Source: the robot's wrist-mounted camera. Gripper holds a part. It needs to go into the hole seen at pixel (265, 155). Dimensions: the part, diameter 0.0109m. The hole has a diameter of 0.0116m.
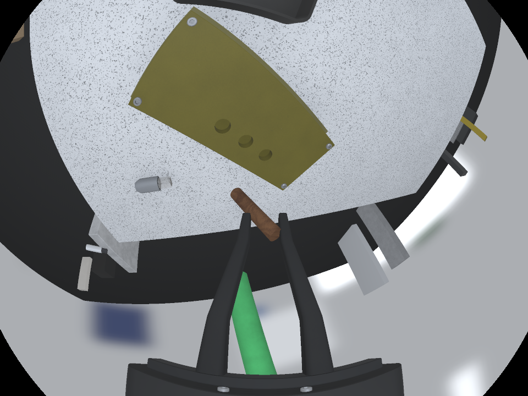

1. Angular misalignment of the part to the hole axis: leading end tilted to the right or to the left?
Left
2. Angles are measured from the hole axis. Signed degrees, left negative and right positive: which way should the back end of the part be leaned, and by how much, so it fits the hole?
-21.2°
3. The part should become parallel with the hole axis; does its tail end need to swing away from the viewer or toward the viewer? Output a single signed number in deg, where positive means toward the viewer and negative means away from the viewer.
-1.2
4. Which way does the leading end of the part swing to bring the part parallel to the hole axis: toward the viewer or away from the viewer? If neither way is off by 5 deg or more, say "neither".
neither
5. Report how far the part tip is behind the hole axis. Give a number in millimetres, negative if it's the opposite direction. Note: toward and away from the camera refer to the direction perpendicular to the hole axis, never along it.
18.7
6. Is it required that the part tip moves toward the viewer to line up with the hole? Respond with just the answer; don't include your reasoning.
Yes
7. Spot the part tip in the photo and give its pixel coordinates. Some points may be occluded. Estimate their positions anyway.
(236, 193)
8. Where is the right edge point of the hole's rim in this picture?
(272, 152)
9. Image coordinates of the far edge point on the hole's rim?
(266, 160)
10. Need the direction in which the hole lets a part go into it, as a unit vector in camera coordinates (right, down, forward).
[-0.27, -0.71, 0.65]
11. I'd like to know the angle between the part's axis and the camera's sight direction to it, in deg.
45.9
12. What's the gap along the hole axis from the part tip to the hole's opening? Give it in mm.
12.3 mm
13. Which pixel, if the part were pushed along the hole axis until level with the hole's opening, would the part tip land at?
(233, 183)
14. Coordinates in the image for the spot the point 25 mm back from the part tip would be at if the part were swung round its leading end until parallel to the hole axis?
(241, 216)
